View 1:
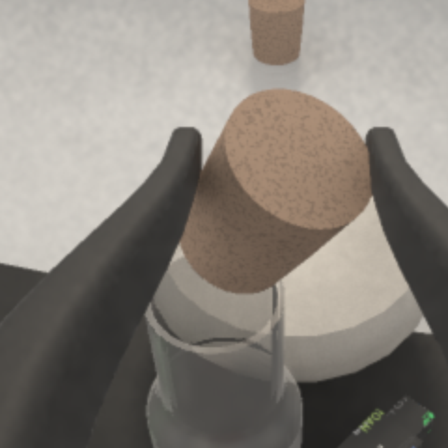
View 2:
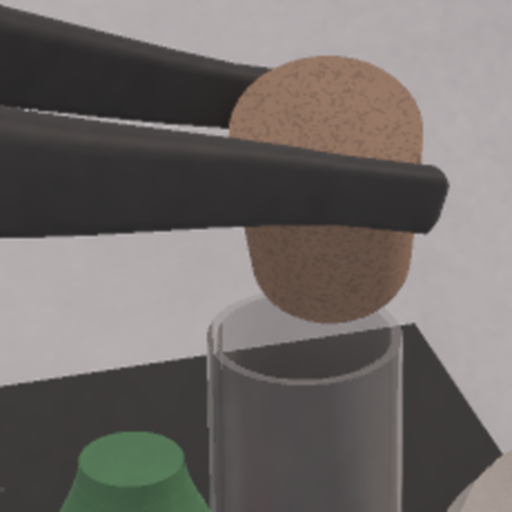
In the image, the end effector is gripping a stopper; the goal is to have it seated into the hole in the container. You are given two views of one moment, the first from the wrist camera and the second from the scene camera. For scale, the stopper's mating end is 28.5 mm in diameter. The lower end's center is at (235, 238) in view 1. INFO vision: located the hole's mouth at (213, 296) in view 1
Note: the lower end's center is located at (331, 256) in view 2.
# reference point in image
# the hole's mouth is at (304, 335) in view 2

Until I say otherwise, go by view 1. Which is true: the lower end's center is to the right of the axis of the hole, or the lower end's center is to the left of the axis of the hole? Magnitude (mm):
right, 5.6 mm
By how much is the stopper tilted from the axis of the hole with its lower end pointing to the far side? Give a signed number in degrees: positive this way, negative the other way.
17
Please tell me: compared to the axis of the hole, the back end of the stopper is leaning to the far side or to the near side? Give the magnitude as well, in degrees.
near side, 17 degrees
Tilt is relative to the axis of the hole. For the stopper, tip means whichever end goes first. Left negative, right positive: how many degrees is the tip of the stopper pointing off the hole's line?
-22°
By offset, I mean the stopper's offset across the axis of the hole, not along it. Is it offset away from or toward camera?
Away
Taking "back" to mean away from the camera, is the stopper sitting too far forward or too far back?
too far back
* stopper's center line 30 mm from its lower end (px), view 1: (293, 167)
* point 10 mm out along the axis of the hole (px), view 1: (211, 267)
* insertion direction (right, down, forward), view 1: [-0.01, 0.77, 0.64]
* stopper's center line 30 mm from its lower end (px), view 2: (326, 147)
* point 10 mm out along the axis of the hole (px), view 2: (304, 282)
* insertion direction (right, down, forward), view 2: [0.02, 0.90, 0.44]
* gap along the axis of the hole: 16.8 mm
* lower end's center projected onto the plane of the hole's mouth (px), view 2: (331, 346)
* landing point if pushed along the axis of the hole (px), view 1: (238, 289)
